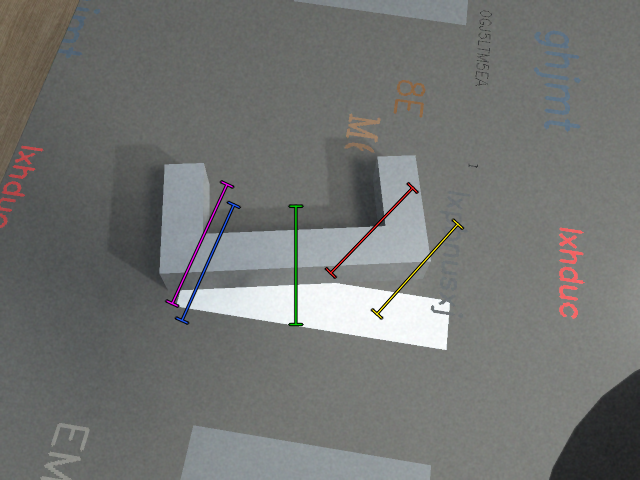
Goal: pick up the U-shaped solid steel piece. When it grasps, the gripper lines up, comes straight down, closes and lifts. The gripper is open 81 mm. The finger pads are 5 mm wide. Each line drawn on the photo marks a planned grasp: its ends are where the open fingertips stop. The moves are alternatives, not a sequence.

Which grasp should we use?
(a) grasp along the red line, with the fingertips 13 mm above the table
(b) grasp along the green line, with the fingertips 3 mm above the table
(b)
